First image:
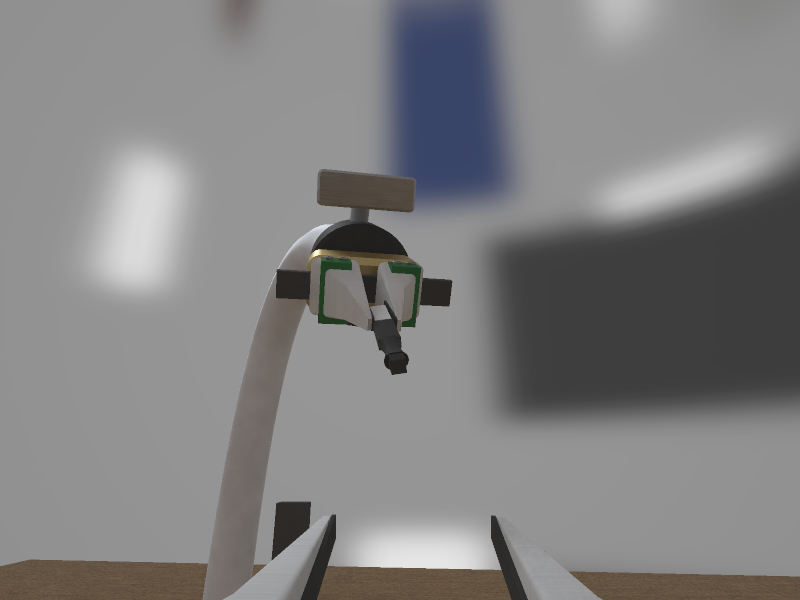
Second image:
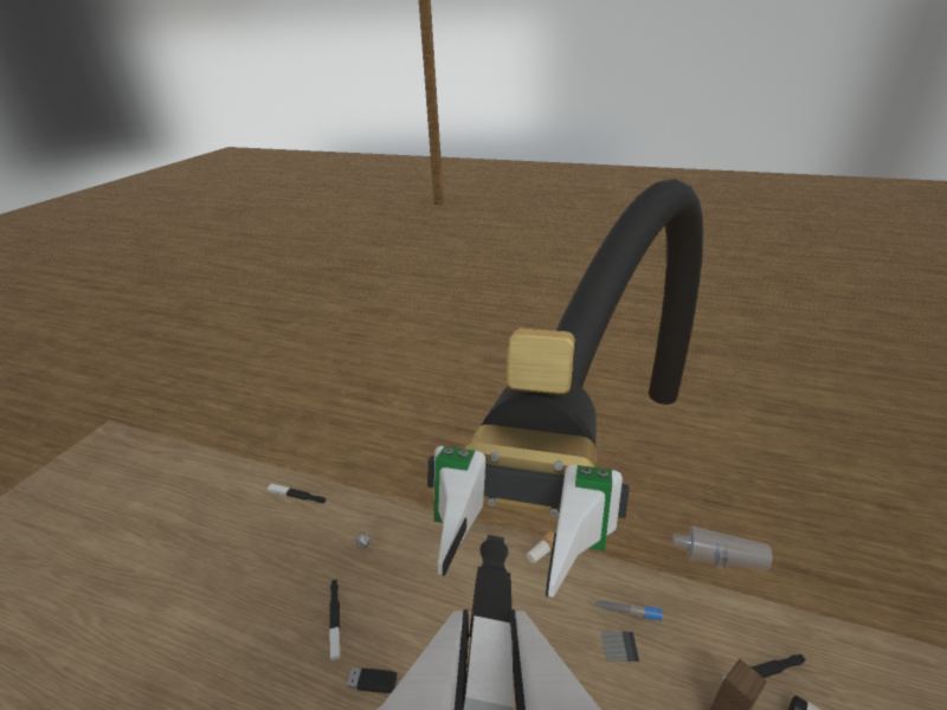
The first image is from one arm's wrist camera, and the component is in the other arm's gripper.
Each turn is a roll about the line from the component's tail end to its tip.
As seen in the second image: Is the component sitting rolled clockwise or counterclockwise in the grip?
Clockwise
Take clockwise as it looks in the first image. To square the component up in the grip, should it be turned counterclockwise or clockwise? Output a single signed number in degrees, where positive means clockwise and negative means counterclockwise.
11
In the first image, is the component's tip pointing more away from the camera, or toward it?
Toward
